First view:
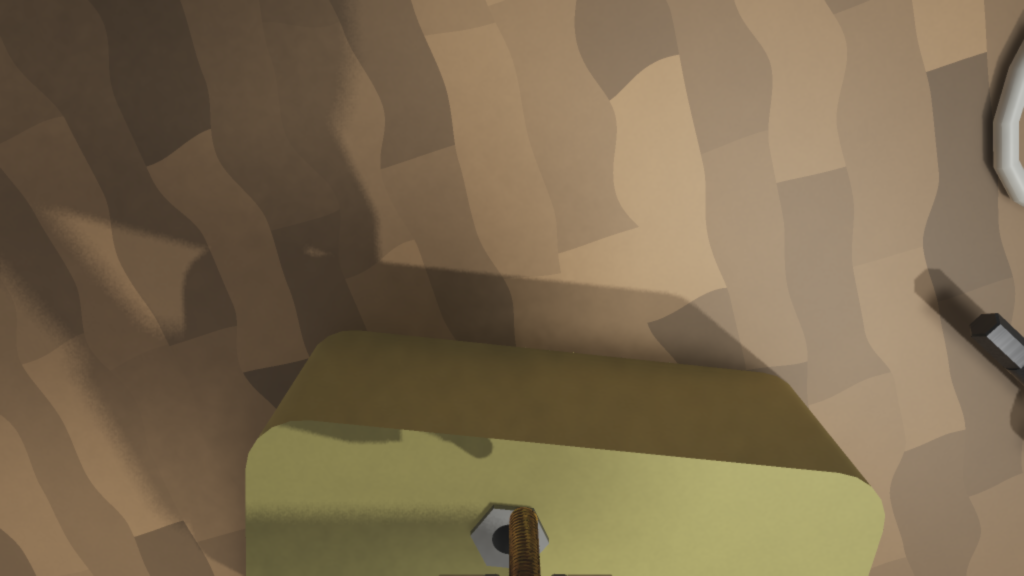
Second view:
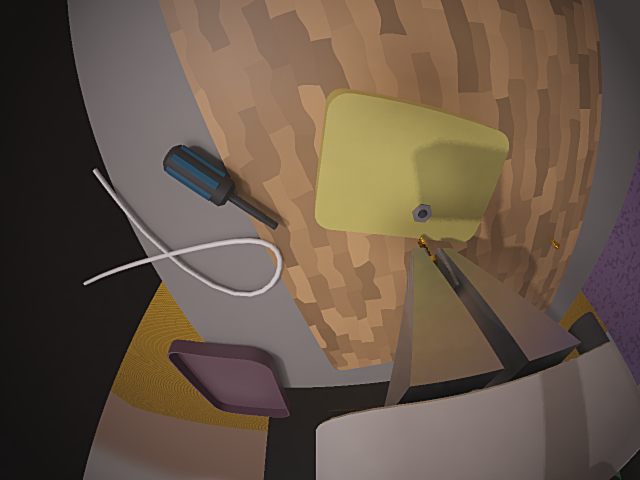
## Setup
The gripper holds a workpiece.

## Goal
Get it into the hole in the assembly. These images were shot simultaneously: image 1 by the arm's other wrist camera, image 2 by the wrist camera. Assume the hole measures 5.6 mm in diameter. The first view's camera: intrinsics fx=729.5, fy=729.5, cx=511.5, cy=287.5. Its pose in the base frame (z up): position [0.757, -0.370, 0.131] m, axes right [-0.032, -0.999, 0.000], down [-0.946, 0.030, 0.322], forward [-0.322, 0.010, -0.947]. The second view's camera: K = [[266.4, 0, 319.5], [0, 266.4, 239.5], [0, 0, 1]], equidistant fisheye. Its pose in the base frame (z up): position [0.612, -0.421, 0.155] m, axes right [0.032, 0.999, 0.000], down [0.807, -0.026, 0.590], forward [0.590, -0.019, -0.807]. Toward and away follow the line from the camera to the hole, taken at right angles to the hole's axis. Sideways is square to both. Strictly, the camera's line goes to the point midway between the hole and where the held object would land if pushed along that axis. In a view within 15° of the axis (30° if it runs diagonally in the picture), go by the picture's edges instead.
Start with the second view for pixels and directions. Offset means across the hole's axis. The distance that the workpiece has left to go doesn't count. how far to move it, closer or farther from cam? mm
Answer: closer, 8 mm
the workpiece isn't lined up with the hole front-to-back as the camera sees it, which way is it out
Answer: back, away from the camera
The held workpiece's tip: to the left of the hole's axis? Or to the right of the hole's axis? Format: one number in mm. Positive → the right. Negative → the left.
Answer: -8
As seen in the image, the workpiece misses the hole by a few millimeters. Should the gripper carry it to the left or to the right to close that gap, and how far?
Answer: To the right, 8 mm
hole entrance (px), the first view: (509, 539)
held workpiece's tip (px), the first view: (523, 518)
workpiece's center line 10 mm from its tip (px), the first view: (524, 568)
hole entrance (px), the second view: (422, 213)
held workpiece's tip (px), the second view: (420, 240)
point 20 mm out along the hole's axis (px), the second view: (435, 235)
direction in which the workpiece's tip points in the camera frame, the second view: [0.00, -0.59, 0.81]
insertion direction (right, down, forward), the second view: [0.00, -0.59, 0.81]
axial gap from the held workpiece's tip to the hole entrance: 9 mm
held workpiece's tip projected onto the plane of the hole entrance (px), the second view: (415, 230)
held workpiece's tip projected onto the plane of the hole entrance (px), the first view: (522, 479)
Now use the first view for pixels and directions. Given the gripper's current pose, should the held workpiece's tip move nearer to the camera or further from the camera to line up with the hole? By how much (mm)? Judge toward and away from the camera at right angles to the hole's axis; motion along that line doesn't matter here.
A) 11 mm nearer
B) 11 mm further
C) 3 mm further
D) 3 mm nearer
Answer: B
